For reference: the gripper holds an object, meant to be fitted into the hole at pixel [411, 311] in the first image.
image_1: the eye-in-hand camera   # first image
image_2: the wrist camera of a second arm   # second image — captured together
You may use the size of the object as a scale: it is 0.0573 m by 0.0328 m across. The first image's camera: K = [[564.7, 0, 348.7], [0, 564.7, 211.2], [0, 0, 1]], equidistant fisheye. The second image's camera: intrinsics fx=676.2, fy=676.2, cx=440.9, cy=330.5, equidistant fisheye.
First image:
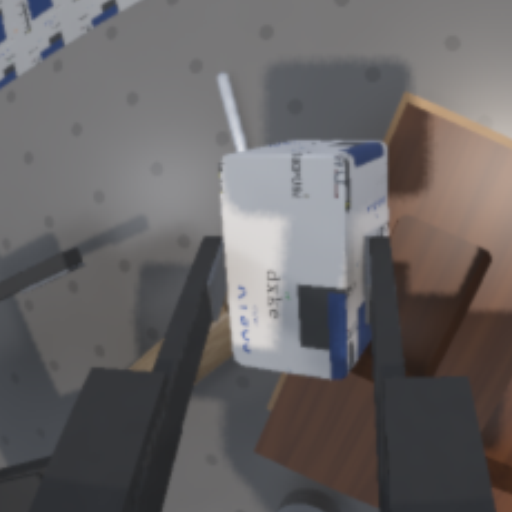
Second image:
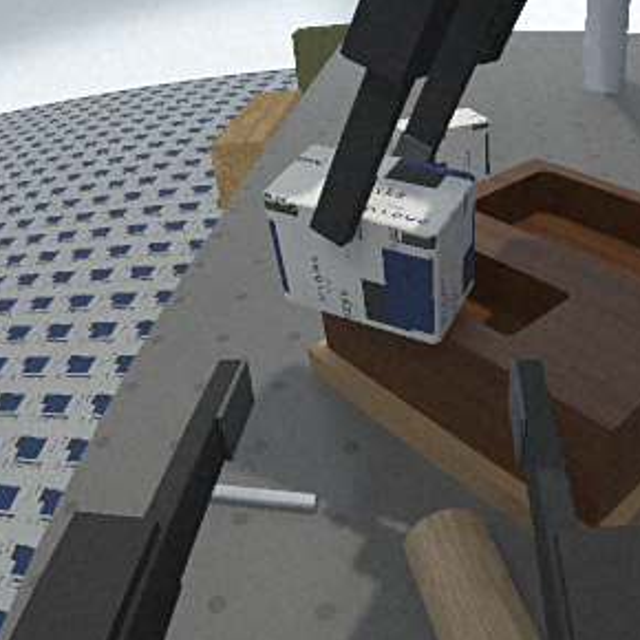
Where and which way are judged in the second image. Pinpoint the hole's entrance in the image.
(478, 284)

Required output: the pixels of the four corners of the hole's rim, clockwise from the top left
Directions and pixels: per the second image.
(389, 274), (454, 240), (573, 295), (509, 338)

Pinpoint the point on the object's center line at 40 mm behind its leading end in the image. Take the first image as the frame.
(287, 267)

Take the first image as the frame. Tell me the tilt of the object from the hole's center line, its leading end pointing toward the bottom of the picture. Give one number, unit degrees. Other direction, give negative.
-6

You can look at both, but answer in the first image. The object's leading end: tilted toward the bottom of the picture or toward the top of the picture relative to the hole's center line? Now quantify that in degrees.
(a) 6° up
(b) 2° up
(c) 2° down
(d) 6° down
a

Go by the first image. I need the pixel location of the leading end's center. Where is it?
(337, 230)

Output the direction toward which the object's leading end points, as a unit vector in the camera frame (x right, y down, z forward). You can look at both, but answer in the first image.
[0.30, -0.20, 0.93]

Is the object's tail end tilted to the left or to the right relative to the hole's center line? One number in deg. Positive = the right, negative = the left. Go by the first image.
-9

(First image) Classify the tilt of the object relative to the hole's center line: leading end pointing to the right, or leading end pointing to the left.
Right

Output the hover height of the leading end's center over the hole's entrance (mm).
6.1 mm

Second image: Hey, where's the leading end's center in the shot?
(378, 290)

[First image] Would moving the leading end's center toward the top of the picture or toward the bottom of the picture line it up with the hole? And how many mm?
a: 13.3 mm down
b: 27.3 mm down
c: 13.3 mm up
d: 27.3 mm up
b

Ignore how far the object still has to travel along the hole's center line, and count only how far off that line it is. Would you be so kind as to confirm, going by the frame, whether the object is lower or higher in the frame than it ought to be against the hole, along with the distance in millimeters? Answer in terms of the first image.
Higher, 27.3 mm

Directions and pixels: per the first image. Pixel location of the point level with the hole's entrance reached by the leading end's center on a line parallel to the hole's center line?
(341, 228)

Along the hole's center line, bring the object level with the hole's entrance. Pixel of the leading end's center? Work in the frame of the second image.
(380, 305)

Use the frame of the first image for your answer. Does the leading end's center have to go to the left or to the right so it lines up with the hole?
Right

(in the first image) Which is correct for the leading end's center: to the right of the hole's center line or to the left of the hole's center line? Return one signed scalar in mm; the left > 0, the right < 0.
+23.4

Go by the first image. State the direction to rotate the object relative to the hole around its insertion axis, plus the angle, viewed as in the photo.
clockwise, 23°

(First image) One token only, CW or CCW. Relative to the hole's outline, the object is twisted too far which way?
CCW

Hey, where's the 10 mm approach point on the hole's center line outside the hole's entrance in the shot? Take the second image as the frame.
(478, 259)

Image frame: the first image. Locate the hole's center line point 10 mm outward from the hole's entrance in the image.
(409, 320)

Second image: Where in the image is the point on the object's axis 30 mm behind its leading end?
(371, 218)

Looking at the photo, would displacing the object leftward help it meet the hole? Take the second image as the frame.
No

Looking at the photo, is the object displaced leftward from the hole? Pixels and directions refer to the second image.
Yes

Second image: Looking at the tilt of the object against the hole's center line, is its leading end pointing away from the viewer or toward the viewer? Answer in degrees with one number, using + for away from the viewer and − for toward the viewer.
+10

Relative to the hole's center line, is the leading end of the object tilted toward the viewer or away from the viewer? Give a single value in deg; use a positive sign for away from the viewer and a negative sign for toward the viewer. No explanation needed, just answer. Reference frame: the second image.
+10

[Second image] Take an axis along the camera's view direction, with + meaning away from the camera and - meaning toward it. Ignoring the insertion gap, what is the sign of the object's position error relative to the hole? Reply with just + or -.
-

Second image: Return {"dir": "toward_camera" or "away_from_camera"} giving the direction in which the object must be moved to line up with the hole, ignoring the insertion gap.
{"dir": "away_from_camera"}
